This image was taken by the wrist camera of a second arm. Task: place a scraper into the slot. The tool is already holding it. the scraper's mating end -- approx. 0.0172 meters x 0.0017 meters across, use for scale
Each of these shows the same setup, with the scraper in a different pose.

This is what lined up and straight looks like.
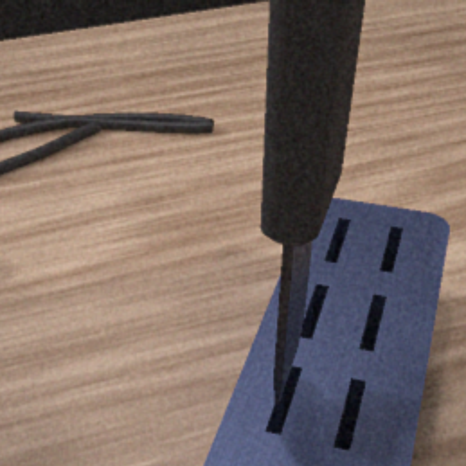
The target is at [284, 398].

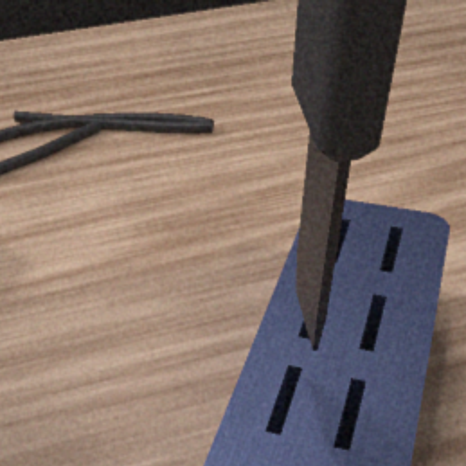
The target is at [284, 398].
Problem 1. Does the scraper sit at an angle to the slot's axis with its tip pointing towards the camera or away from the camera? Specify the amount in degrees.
0 degrees
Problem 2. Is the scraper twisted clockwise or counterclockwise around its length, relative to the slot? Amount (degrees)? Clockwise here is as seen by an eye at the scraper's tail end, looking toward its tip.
Counterclockwise, 24 degrees
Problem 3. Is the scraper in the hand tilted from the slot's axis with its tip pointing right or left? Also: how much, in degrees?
Left, 1 degree
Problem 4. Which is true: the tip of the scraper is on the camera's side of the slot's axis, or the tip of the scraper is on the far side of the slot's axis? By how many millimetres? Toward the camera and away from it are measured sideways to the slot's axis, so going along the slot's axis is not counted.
Far side, 2.3 mm
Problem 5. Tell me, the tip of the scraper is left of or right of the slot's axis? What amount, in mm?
Right, 2.5 mm
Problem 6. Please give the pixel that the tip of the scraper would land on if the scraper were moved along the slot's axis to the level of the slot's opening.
[298, 391]
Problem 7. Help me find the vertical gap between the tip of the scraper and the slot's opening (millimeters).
18.8 mm

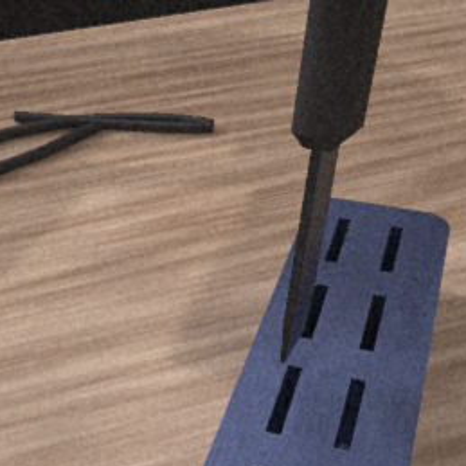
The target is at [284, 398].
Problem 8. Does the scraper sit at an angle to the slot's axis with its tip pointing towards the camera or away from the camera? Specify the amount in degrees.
Towards, 19 degrees
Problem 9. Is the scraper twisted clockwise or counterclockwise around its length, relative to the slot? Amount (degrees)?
Clockwise, 2 degrees
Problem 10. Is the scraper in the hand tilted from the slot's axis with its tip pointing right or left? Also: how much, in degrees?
Left, 4 degrees
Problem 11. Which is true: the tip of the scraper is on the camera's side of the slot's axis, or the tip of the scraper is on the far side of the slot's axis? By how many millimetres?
Far side, 2.0 mm
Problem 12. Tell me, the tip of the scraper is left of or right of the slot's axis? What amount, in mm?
Right, 0.6 mm
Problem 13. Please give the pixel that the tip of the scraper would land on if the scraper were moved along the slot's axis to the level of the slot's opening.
[288, 391]
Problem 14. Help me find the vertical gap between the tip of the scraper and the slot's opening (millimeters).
12.5 mm

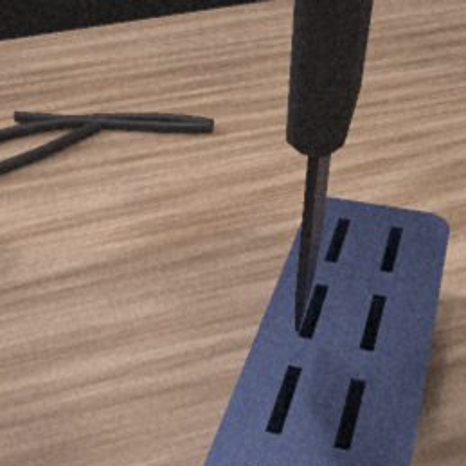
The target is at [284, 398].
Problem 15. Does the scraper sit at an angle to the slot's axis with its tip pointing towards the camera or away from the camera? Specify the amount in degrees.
Away, 1 degree
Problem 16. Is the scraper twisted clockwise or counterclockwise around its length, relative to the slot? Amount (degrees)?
Counterclockwise, 2 degrees
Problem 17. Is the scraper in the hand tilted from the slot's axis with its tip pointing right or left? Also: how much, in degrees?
0 degrees
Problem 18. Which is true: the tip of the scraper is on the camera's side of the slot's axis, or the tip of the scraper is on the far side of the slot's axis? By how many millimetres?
Far side, 11.1 mm
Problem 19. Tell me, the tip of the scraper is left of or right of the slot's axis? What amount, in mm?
Right, 2.0 mm
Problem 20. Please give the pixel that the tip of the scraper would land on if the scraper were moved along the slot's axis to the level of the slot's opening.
[298, 360]
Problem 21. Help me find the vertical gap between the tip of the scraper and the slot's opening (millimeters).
15.0 mm

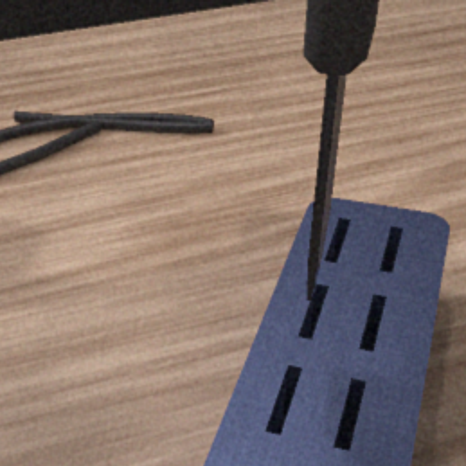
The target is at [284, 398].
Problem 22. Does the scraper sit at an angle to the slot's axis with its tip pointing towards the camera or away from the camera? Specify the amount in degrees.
Towards, 7 degrees
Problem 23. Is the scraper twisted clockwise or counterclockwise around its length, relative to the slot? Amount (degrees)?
Counterclockwise, 4 degrees
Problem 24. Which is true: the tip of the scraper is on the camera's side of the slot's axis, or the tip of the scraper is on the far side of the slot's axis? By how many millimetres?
Far side, 7.3 mm
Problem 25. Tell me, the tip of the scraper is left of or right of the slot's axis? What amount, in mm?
Right, 3.2 mm
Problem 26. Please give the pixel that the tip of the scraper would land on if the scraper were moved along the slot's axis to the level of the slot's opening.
[303, 373]
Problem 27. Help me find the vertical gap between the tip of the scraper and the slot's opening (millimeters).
24.6 mm

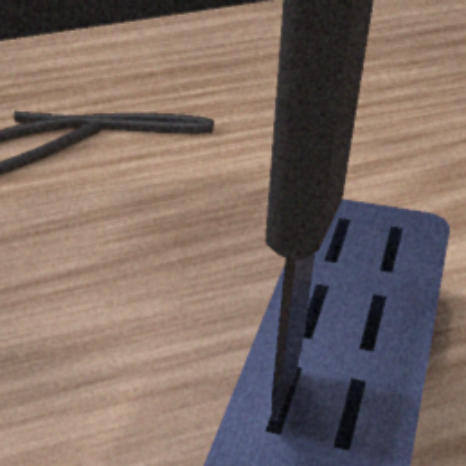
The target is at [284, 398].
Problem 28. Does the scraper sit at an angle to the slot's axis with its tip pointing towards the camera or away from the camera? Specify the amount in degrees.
Towards, 6 degrees
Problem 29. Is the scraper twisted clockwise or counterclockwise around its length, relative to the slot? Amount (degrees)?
Clockwise, 2 degrees
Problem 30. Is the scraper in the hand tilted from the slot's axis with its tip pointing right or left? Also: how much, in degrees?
Left, 1 degree
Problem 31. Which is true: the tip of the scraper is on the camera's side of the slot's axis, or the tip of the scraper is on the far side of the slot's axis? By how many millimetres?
Far side, 0.1 mm
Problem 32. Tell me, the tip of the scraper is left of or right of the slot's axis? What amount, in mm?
0.0 mm
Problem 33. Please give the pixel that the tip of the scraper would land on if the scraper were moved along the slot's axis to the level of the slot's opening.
[284, 398]
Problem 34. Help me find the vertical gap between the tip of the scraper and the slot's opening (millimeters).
1.0 mm

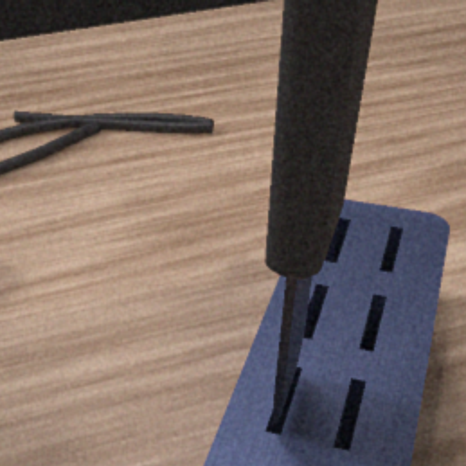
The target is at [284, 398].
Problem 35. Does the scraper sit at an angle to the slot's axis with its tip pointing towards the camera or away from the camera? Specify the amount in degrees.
Away, 1 degree
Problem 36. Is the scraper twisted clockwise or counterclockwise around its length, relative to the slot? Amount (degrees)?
0 degrees
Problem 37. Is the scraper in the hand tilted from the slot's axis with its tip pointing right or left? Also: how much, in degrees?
Left, 1 degree
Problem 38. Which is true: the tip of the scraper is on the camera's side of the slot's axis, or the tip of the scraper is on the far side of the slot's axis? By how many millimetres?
Camera's side, 0.3 mm
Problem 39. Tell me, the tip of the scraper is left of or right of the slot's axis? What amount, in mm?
Right, 0.2 mm
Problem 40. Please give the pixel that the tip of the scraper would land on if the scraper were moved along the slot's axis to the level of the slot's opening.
[285, 399]
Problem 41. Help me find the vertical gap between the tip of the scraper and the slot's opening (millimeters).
1.8 mm

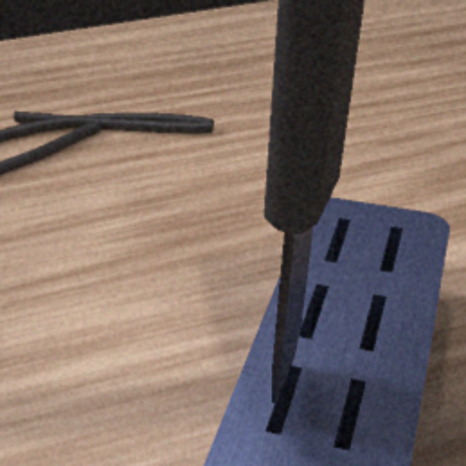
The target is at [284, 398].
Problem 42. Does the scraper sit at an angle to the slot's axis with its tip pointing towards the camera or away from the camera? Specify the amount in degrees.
Towards, 7 degrees
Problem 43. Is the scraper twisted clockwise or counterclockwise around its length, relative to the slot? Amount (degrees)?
Clockwise, 1 degree
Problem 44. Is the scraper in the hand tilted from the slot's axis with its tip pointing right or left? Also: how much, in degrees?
Left, 1 degree
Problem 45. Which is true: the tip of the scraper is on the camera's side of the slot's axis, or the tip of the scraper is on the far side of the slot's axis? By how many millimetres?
Far side, 2.5 mm
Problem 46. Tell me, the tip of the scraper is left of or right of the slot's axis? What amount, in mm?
Left, 0.5 mm
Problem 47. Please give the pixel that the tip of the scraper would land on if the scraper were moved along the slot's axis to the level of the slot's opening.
[282, 389]
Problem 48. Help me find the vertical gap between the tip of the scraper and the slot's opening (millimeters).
3.1 mm
